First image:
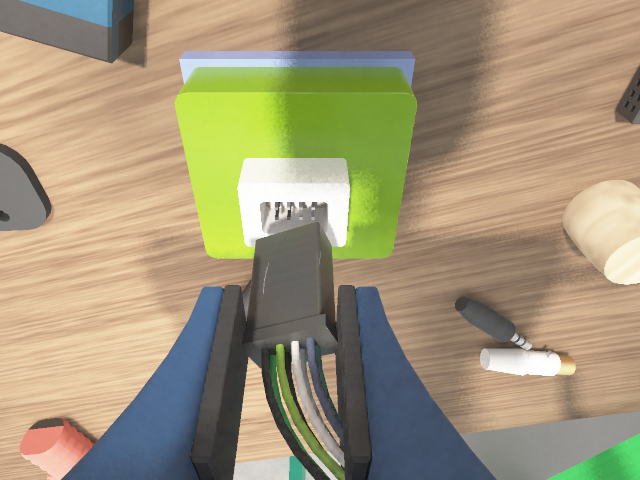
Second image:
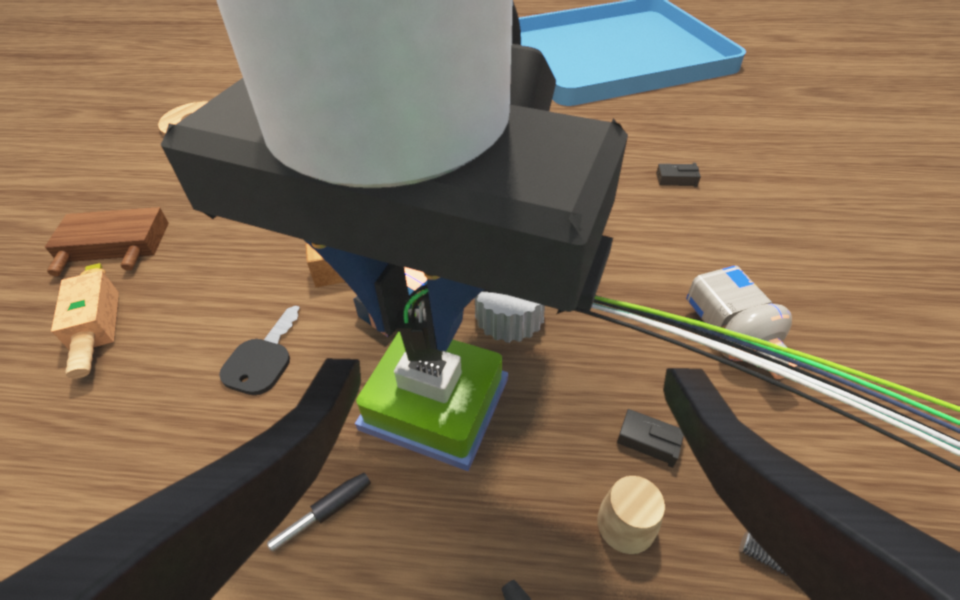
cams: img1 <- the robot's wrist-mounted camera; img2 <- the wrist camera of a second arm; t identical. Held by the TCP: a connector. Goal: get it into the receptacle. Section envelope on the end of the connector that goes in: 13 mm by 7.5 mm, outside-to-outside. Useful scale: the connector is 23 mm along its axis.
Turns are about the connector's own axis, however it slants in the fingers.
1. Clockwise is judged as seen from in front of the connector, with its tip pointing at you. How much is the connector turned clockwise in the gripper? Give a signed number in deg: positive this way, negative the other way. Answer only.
22.0
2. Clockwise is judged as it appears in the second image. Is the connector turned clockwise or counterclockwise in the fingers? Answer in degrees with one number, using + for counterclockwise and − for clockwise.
22.0
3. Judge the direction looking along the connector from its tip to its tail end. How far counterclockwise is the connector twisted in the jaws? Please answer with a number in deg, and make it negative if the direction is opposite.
-22.0
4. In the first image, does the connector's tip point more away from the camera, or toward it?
away
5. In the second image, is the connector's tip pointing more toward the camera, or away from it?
away
